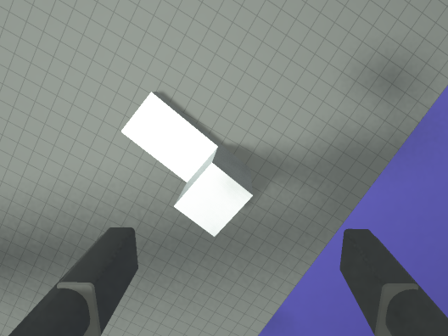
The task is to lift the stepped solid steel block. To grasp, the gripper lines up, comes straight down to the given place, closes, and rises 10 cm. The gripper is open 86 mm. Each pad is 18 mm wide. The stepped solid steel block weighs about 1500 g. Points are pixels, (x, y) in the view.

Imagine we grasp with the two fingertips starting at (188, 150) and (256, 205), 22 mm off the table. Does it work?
Yes
